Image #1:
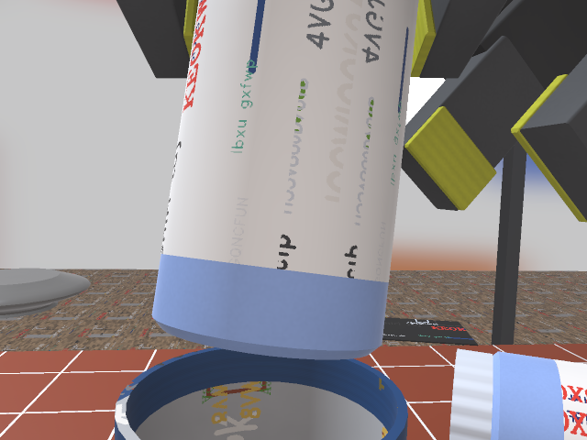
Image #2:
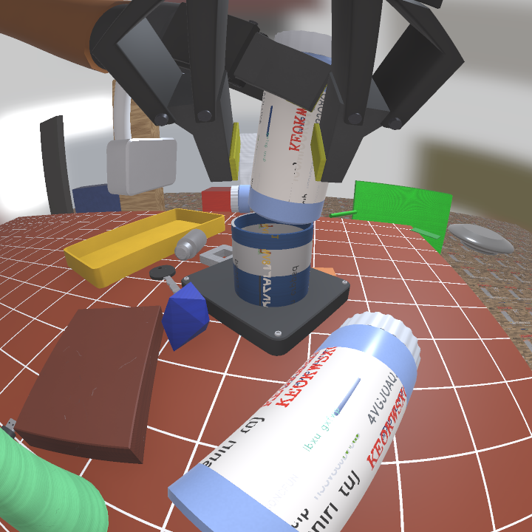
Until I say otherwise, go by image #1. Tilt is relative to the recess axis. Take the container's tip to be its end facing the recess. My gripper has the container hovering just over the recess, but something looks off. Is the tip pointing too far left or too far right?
Too far left.
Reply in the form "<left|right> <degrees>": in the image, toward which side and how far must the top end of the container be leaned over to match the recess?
left 6
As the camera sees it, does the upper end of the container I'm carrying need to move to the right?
No
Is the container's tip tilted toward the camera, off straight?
Yes.
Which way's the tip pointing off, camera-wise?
Toward the camera.
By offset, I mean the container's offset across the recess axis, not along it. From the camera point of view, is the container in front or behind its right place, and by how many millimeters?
Behind, 8 mm
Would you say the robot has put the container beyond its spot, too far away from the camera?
Yes
